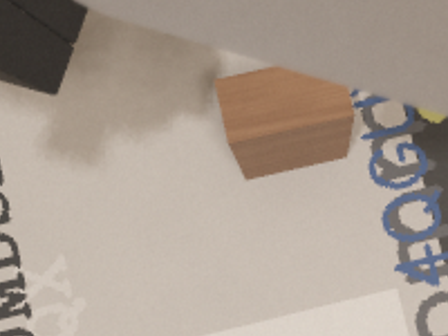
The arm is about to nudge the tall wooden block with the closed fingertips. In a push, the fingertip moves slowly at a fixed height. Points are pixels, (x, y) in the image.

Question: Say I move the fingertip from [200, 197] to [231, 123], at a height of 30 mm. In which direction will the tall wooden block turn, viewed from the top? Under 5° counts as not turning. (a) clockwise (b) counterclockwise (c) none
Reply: a
